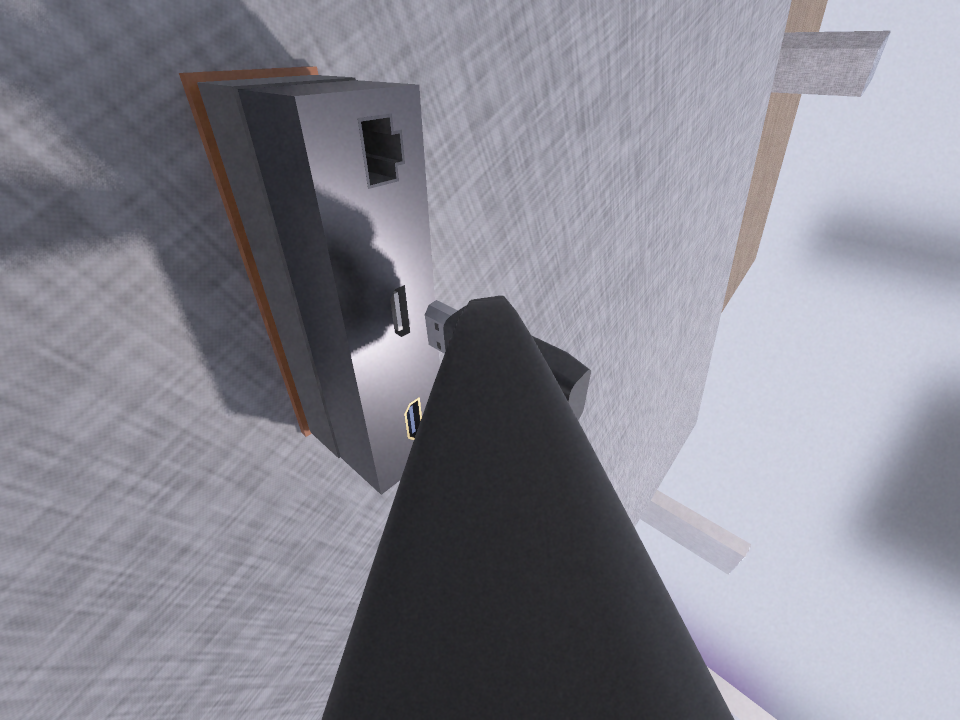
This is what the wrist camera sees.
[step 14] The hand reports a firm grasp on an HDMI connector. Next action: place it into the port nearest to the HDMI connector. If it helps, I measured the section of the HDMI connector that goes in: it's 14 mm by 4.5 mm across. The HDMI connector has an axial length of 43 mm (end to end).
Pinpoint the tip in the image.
(432, 325)
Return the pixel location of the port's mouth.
(400, 313)
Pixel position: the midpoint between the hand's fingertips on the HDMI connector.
(494, 349)
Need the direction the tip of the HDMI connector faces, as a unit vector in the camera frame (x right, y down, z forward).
[-0.76, -0.41, 0.50]
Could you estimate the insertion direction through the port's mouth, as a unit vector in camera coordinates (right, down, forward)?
[-0.73, -0.39, 0.56]
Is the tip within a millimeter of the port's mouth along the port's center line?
No
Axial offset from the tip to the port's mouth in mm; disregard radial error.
8.2 mm
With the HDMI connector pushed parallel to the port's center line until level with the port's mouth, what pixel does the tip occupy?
(411, 315)
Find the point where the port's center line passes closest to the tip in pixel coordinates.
(420, 324)
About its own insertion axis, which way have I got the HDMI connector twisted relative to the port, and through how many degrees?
Counterclockwise, through 5 degrees.
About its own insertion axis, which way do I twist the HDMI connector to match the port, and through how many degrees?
Clockwise, through 5 degrees.
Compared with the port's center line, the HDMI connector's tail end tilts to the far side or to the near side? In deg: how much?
3° to the far side
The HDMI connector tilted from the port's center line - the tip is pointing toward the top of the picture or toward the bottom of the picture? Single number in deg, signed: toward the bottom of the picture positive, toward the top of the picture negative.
-1
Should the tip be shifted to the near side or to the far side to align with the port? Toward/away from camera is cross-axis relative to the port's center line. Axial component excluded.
Near side
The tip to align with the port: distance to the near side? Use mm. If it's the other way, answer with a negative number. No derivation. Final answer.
+4.1
